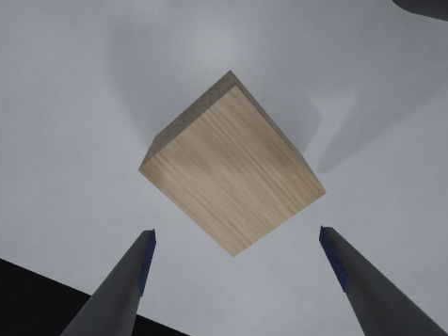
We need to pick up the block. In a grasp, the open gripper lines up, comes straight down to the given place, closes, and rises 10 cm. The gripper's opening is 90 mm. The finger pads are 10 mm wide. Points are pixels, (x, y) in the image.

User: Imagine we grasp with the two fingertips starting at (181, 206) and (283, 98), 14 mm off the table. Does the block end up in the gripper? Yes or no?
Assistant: Yes
